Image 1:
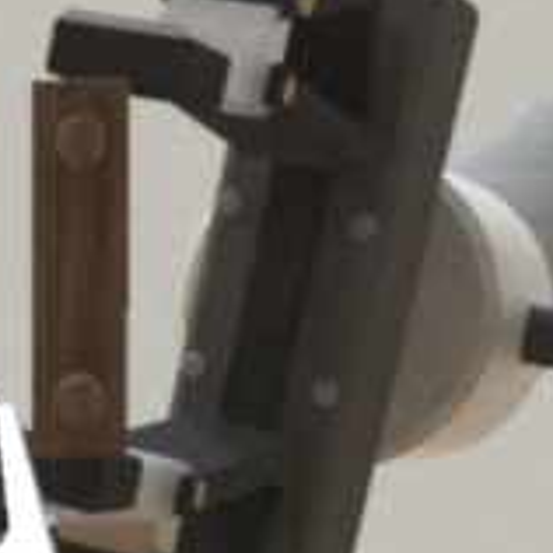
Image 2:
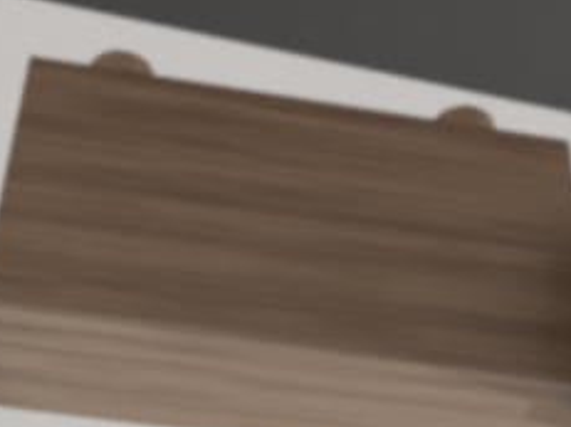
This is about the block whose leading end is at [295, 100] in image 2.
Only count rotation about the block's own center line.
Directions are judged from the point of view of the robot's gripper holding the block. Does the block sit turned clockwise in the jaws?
yes

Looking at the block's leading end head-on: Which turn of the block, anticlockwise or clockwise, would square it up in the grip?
clockwise
